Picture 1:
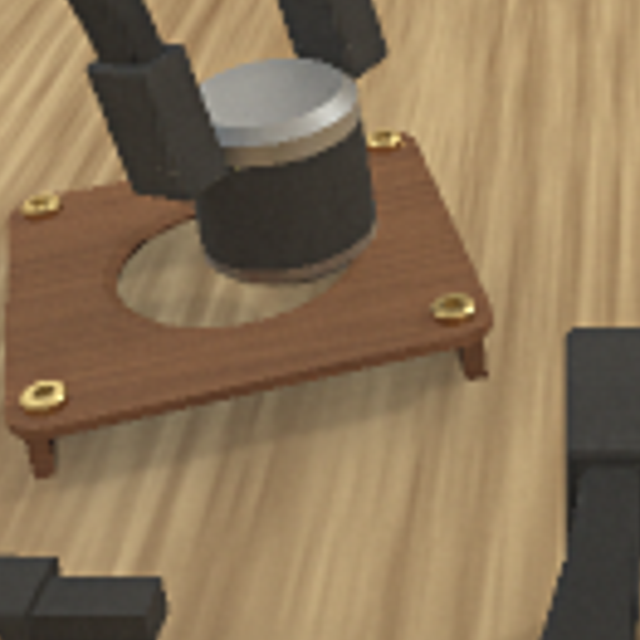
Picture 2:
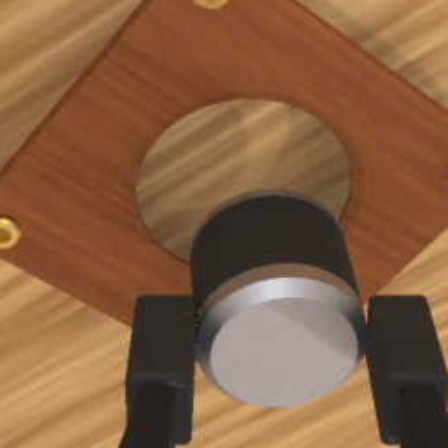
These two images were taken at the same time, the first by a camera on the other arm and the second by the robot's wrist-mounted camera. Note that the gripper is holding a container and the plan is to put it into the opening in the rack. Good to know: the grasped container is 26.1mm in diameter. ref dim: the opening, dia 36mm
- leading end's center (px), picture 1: (293, 246)
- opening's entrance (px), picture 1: (236, 255)
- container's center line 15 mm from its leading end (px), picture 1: (277, 159)
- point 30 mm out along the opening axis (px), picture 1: (204, 77)
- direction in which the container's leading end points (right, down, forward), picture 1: [0.08, 0.90, 0.42]
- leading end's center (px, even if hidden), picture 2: (265, 245)
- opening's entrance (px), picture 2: (245, 194)
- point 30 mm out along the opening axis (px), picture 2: (265, 318)
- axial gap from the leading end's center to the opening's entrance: 2.2 mm
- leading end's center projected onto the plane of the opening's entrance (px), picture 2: (264, 236)
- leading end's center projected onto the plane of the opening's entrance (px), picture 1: (295, 259)
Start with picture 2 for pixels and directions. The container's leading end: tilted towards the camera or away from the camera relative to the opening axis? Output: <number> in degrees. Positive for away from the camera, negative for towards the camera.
0.5
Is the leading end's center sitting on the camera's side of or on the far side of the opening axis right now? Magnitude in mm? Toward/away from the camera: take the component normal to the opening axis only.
9.5 mm to the far side
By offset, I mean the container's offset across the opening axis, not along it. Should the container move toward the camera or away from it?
toward
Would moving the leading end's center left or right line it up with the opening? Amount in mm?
2.0 mm left
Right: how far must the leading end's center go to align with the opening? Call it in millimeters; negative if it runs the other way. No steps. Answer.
-2.0
